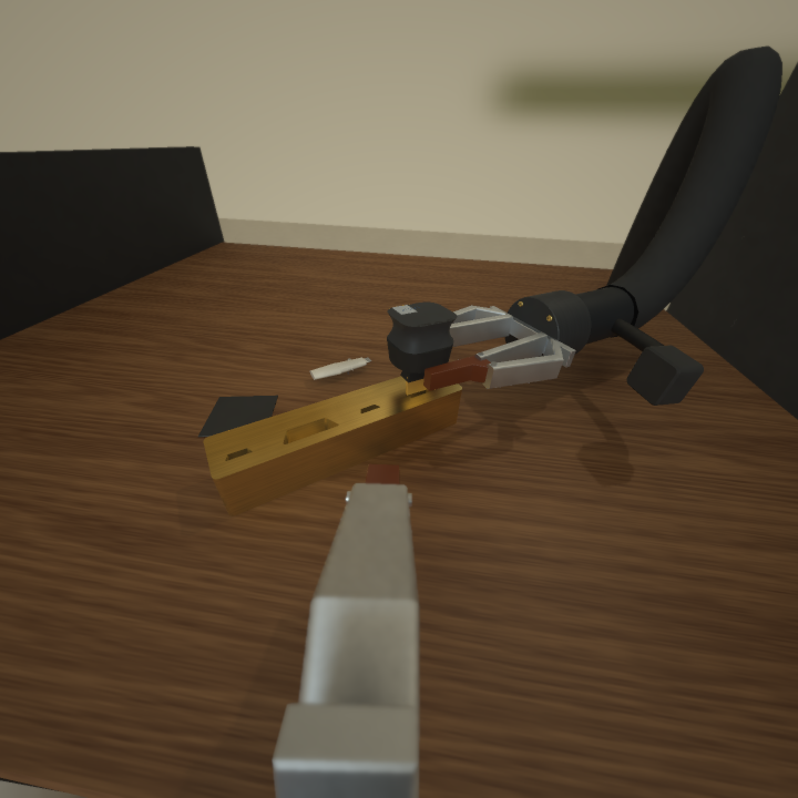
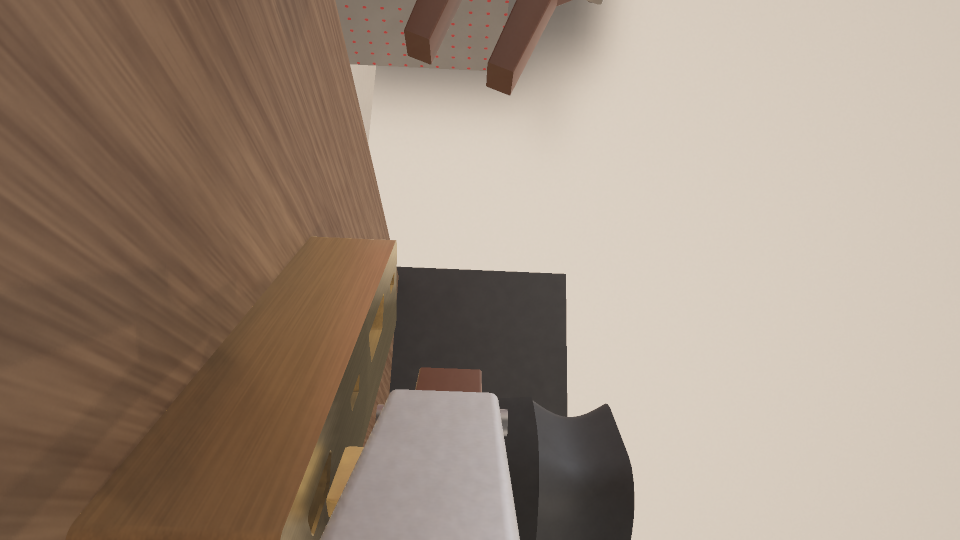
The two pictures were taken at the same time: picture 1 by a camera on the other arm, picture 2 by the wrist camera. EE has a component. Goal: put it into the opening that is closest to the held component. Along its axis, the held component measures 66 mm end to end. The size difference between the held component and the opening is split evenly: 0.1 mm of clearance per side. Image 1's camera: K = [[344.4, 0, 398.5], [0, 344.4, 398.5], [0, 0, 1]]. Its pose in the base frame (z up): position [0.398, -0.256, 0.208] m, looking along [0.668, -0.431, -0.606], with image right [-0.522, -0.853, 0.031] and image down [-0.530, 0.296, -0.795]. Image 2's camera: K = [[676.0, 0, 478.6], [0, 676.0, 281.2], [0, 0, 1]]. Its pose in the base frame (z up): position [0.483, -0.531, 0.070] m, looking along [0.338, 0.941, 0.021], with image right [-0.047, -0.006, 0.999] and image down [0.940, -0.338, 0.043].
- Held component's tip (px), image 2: (336, 484)
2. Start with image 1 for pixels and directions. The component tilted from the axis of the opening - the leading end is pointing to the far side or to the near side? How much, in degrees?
Near side, 2°
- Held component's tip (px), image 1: (416, 389)
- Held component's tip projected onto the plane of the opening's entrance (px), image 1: (416, 392)
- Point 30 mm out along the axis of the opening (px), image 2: (448, 499)
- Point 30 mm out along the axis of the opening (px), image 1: (423, 360)
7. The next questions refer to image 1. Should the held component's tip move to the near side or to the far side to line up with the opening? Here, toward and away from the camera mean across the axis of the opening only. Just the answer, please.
Far side
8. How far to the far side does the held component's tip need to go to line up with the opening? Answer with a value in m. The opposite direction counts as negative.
+0.0026
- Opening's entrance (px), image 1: (420, 390)
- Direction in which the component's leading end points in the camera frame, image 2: [-1.00, -0.07, -0.02]
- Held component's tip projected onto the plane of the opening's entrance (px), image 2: (324, 483)
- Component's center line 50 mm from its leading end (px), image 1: (420, 334)
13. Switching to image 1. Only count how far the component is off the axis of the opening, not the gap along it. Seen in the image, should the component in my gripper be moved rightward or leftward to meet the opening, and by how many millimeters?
Rightward, 3.4 mm
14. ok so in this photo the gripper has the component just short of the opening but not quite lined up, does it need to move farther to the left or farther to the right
farther to the right
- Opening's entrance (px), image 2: (321, 495)
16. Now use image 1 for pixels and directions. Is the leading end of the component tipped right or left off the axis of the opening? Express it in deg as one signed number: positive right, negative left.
0
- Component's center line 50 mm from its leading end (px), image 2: (542, 498)
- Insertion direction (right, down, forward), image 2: [-1.00, -0.04, -0.02]
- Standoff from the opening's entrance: 0.0028 m
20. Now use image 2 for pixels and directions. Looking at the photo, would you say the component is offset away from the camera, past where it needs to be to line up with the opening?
Yes
